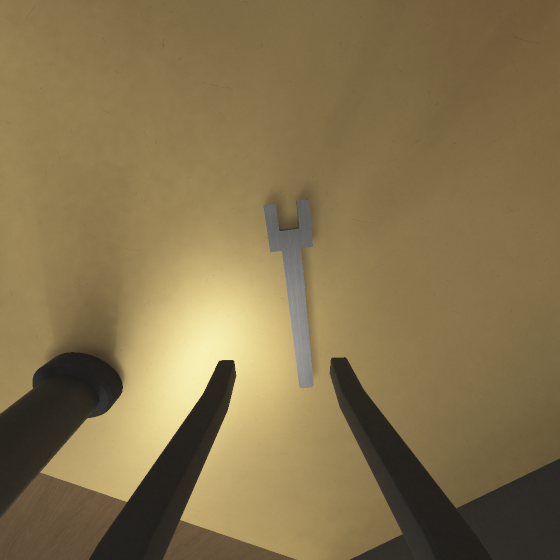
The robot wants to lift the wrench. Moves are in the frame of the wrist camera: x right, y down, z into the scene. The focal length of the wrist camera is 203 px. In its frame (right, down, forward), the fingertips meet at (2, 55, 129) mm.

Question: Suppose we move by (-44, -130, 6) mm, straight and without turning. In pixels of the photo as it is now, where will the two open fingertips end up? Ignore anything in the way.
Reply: (171, 168) and (261, 166)

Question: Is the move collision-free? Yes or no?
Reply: Yes
